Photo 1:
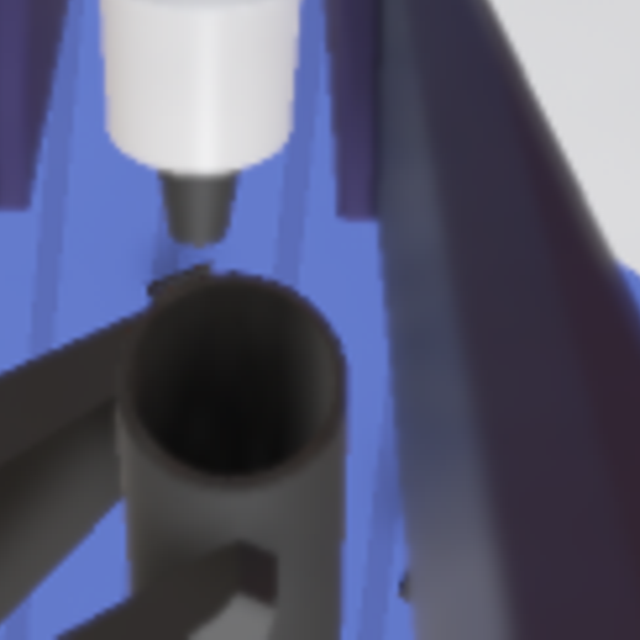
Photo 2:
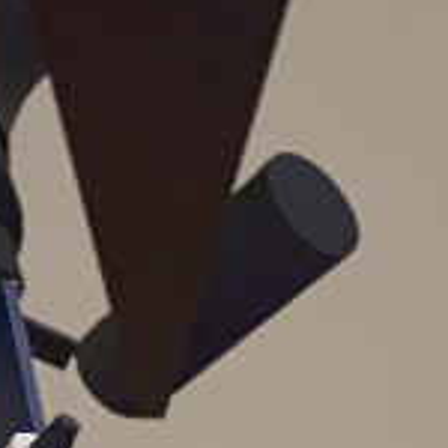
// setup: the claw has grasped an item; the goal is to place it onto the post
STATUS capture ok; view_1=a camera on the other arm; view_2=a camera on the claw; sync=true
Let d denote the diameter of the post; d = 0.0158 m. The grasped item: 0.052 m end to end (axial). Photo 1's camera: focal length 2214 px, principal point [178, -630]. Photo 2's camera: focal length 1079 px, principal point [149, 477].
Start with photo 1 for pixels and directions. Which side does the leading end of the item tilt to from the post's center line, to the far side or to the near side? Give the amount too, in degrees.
25° to the near side
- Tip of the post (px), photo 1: [198, 230]
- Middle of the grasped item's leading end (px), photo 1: [231, 376]
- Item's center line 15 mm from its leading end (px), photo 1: [234, 479]
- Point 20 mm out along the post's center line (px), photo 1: [196, 462]
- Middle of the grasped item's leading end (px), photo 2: [117, 374]
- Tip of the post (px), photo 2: [69, 421]
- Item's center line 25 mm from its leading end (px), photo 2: [203, 299]
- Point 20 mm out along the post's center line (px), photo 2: [126, 334]
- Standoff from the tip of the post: 12.5 mm
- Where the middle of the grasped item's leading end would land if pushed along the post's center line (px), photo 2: [82, 426]
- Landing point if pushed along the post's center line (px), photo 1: [233, 230]
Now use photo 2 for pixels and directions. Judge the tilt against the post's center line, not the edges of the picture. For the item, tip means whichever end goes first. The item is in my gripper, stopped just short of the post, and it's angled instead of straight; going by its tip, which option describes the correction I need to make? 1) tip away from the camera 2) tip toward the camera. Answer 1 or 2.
2
